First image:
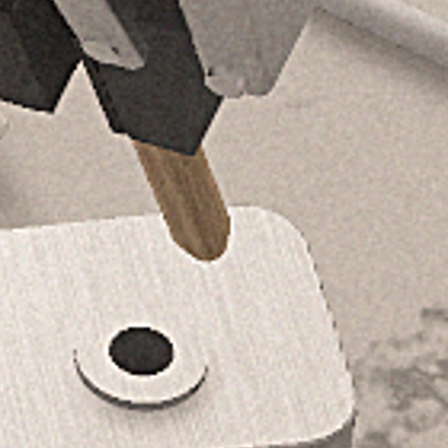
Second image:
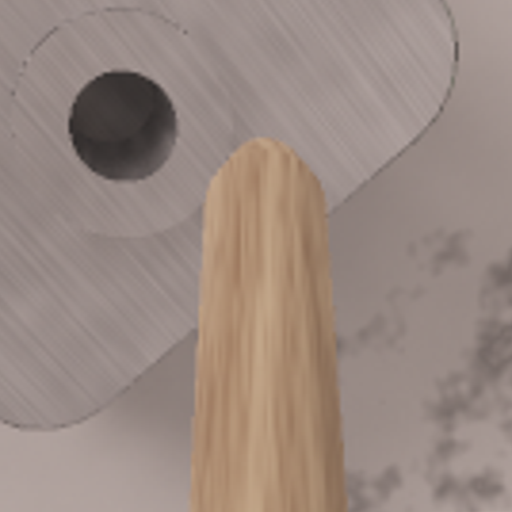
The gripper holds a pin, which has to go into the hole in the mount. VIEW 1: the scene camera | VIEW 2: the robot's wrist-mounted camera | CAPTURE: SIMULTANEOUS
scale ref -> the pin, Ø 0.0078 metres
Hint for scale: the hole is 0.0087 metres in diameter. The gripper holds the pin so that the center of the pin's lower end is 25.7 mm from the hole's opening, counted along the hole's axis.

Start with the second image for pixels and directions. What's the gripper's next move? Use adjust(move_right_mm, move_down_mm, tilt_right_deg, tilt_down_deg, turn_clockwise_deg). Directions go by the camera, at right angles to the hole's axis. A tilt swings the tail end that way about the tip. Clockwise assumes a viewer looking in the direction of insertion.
adjust(-7.7, 0.4, 8, -17, 0)
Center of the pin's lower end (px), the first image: (208, 244)
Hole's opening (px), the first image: (141, 351)
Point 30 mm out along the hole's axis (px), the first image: (154, 202)
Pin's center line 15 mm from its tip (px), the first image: (184, 186)
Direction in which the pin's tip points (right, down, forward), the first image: [0.34, 0.55, 0.76]
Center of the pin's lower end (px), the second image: (265, 173)
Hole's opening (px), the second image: (123, 127)
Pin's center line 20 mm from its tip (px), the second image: (266, 338)
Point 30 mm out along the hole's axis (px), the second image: (155, 195)
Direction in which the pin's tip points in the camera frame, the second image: [-0.04, -0.67, 0.74]
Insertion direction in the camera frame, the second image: [-0.19, -0.42, 0.89]
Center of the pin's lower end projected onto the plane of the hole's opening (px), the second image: (217, 120)
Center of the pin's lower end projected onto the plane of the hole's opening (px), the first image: (194, 371)
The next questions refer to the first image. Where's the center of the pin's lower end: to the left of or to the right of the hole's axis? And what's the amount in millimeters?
Right, 7.2 mm
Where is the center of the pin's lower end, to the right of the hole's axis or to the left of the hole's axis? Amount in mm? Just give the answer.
Right, 7.2 mm
